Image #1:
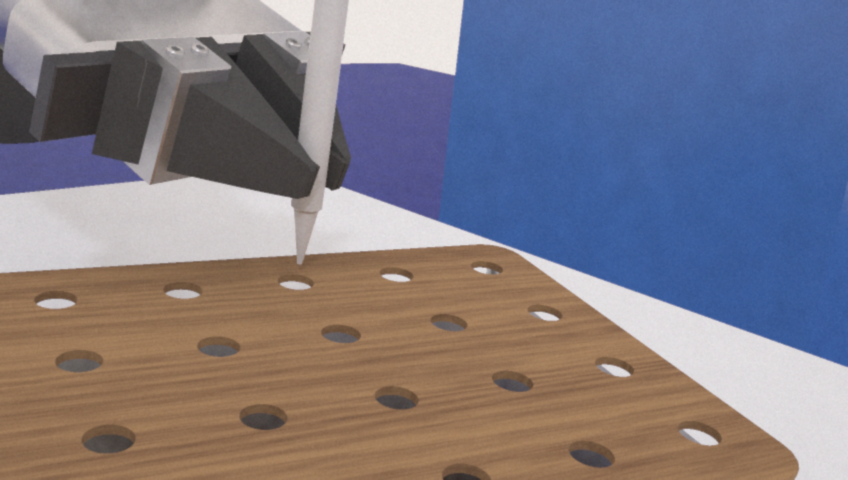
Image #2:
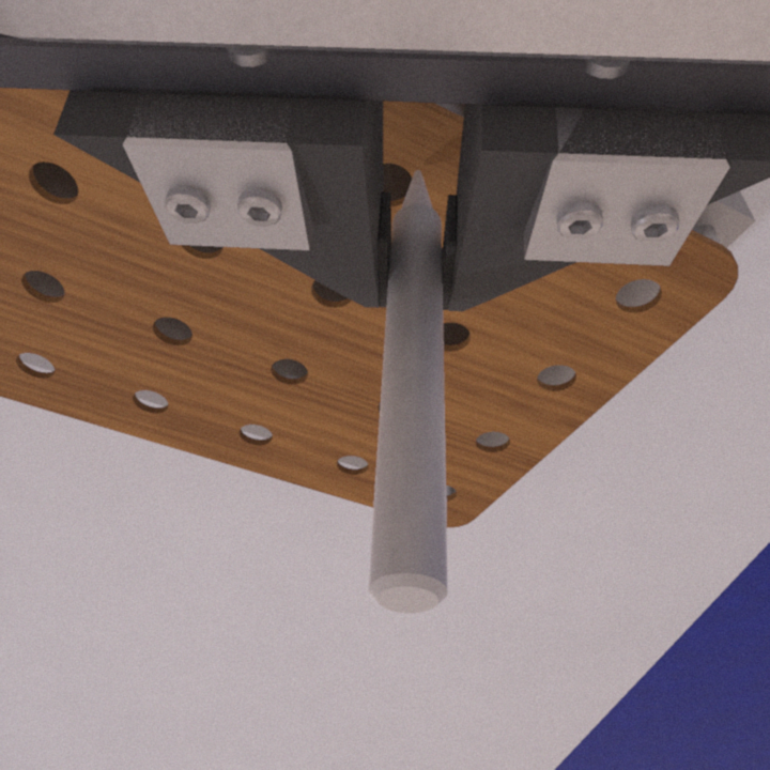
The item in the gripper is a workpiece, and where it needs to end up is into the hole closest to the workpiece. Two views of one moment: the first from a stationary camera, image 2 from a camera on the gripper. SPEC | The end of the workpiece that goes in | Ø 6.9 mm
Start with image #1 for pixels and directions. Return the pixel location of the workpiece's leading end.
[299, 263]
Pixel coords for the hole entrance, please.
[295, 281]
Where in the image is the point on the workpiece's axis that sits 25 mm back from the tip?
[309, 178]
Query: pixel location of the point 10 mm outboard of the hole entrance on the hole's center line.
[299, 248]
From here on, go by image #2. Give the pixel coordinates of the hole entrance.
[389, 185]
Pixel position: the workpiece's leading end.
[418, 173]
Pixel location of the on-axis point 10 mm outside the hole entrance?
[386, 214]
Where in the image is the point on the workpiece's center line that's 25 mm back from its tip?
[416, 253]
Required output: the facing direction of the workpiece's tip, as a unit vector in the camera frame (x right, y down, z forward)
[0.05, -0.74, 0.67]
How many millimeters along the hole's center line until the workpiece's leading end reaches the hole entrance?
2 mm
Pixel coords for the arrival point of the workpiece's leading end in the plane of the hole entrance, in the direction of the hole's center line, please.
[418, 166]
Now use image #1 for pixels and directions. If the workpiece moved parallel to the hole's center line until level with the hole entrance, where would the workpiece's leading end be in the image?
[298, 271]
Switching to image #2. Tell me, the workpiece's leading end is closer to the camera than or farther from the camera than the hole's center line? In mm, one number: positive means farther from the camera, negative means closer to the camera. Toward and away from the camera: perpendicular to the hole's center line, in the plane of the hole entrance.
-5
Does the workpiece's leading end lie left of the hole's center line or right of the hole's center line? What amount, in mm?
5 mm right
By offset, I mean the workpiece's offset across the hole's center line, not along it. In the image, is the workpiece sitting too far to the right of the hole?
Yes
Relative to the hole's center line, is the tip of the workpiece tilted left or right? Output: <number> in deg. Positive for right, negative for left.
-1
